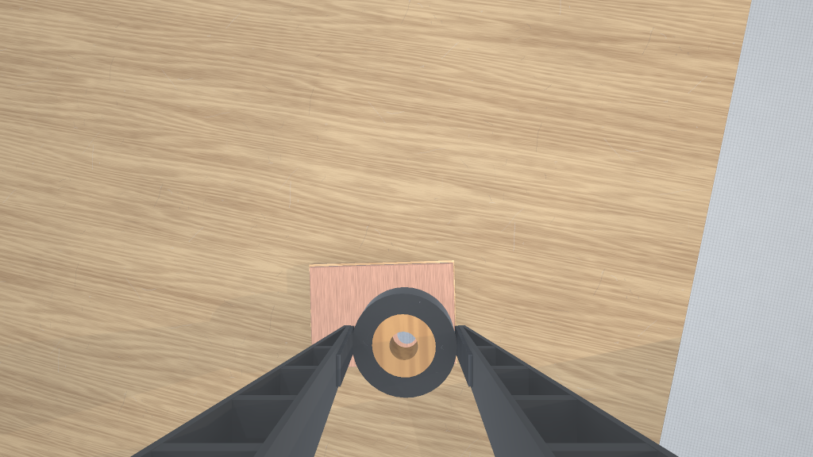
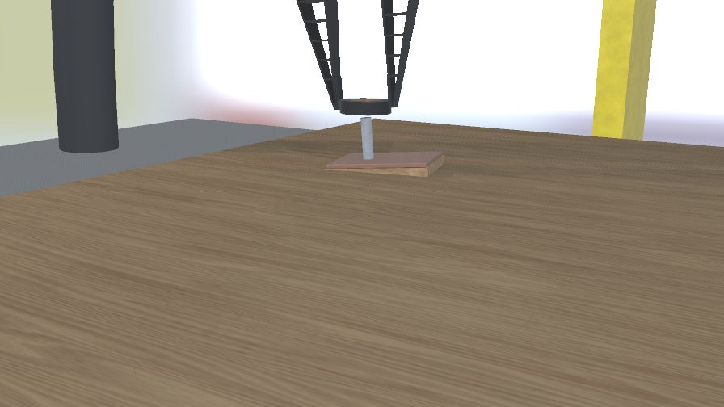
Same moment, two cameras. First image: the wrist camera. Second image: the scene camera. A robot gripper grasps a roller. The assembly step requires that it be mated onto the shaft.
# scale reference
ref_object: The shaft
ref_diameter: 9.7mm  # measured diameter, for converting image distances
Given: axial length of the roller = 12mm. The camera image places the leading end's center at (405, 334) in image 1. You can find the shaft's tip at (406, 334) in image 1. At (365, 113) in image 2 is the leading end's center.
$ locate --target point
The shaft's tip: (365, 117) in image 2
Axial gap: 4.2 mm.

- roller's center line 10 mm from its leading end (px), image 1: (403, 343)
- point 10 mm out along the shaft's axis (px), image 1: (407, 342)
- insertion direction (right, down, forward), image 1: [0.00, 0.00, 1.00]
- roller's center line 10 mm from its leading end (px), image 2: (365, 102)
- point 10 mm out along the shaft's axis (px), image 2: (365, 106)
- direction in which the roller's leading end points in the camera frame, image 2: [-0.01, 0.98, 0.21]
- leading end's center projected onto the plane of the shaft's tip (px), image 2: (365, 117)
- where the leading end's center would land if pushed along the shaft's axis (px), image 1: (405, 331)
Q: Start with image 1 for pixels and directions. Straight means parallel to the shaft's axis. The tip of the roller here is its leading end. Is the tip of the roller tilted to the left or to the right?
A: The tip is tilted to the right.
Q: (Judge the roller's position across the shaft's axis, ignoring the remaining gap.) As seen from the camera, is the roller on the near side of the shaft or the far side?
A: near
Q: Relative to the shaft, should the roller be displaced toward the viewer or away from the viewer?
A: Away from the viewer
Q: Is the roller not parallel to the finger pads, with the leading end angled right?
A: yes
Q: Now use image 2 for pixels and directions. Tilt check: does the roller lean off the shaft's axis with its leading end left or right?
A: left
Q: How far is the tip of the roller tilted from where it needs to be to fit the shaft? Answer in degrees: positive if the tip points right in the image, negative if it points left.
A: -4°
